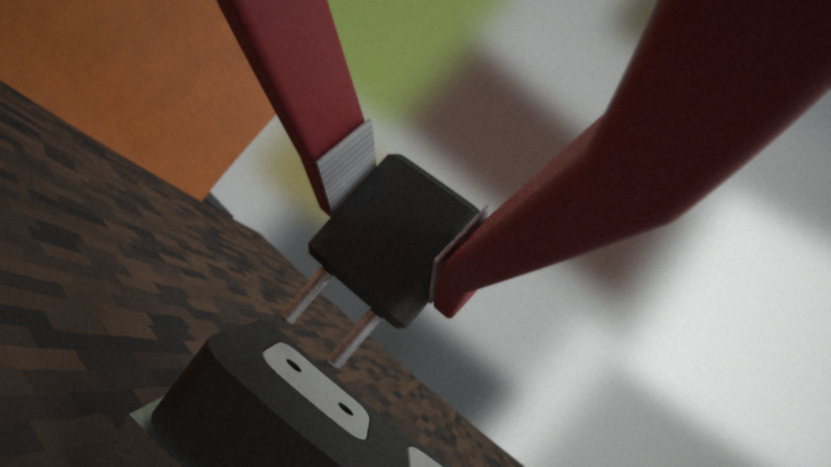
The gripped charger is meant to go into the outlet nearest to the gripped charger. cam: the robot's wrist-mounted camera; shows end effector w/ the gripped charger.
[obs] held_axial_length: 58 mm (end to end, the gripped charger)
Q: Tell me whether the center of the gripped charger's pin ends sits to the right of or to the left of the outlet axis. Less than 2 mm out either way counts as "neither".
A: Left

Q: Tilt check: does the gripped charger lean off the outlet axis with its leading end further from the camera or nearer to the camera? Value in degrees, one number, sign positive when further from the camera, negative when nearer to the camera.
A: -4.4

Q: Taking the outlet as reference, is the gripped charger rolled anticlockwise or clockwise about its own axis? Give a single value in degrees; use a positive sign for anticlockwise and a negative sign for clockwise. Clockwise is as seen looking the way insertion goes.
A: -15.6

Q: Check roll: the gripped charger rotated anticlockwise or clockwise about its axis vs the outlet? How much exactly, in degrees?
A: Clockwise, 15.6 degrees

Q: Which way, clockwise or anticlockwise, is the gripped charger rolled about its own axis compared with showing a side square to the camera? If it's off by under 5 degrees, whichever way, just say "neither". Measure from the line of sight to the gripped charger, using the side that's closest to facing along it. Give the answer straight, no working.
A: Clockwise
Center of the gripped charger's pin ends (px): [308, 341]
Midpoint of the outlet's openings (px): [319, 387]
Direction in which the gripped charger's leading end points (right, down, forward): [-0.64, 0.75, -0.17]
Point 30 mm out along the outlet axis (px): [388, 308]
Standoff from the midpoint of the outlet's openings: 8.0 mm
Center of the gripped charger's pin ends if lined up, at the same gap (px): [337, 367]
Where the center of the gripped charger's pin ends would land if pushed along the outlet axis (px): [291, 362]
